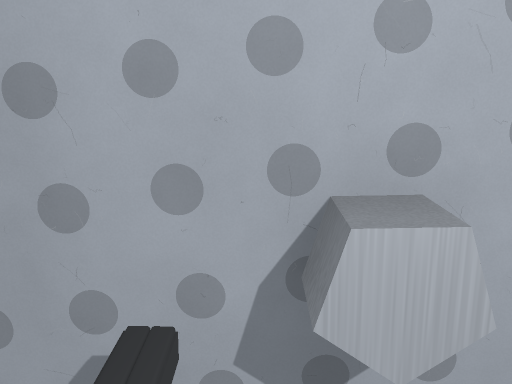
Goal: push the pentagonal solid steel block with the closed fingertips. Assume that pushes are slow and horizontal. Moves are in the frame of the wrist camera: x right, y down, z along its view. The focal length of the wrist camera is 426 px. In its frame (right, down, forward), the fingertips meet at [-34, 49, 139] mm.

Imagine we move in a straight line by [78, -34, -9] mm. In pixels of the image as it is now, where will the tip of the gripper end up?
[401, 242]

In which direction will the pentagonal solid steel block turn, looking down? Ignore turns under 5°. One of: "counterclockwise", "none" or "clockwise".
clockwise
